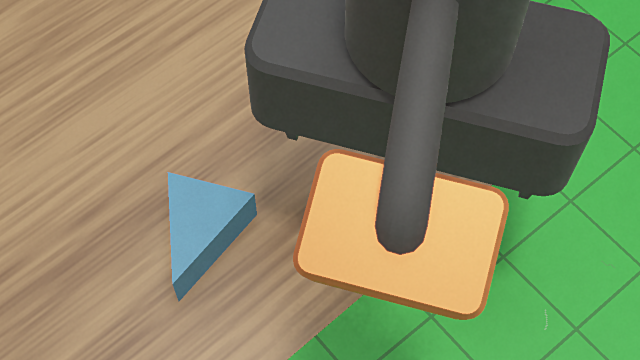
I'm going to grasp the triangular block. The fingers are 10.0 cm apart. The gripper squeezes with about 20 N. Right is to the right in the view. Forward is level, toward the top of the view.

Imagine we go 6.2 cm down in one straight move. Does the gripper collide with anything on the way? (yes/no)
yes
